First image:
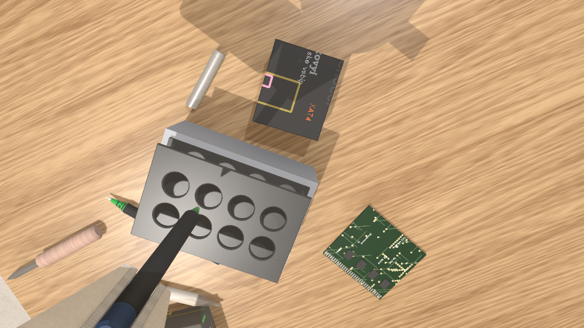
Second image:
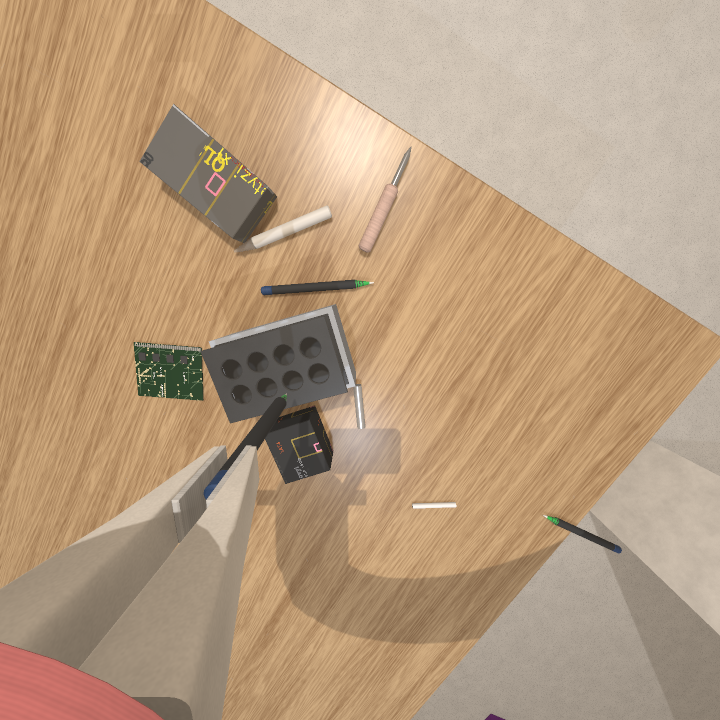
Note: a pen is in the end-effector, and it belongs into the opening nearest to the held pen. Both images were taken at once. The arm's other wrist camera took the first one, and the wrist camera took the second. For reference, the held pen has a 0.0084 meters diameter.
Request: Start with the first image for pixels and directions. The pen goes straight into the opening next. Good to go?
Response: Yes. It's lined up and straight, so push it straight in.
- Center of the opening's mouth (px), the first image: (208, 196)
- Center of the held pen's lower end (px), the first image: (199, 206)
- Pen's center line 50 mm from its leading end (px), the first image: (171, 245)
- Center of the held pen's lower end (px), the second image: (286, 394)
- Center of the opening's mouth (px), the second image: (292, 380)
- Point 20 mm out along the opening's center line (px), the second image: (286, 389)
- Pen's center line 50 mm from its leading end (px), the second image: (264, 425)
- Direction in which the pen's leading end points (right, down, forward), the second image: [0.00, -0.23, 0.97]
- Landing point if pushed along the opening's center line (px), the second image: (294, 383)
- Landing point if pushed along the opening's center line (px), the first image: (208, 192)
